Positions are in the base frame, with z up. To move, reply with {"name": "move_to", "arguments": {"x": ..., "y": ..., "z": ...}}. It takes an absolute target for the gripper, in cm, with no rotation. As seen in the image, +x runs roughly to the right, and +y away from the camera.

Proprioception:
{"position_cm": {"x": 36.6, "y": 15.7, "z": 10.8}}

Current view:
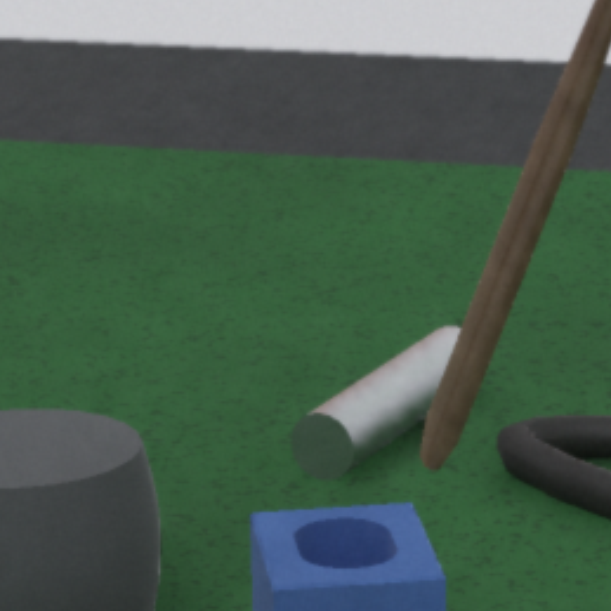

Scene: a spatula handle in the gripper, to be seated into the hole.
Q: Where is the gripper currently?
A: {"x": 36.6, "y": 15.7, "z": 10.8}
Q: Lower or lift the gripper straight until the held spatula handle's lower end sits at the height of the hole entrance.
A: {"name": "move_to", "arguments": {"x": 36.6, "y": 15.7, "z": 9.9}}
